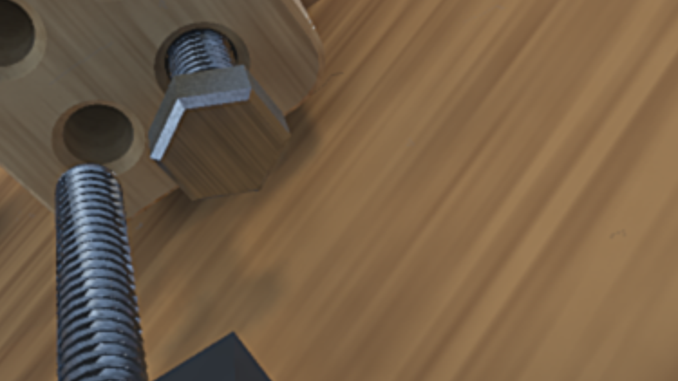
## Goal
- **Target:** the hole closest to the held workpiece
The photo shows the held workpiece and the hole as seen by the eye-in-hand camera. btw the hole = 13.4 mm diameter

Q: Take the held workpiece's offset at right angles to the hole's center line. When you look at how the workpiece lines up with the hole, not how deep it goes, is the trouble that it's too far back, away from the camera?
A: Yes
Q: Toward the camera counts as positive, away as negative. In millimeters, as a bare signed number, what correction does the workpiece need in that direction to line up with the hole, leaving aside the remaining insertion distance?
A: 3.5
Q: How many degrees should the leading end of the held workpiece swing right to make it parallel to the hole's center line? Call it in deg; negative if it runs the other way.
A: 3
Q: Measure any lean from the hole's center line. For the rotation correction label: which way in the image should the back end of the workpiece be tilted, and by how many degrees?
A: Left, 3°
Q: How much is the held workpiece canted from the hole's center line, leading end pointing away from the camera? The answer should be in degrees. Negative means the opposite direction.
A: 2
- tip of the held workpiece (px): (88, 189)
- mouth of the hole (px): (98, 140)
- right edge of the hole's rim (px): (134, 141)
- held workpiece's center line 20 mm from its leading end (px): (93, 260)
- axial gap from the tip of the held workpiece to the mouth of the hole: 11.0 mm
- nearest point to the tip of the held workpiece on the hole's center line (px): (98, 173)
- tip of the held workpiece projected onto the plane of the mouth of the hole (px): (89, 156)
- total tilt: 3°
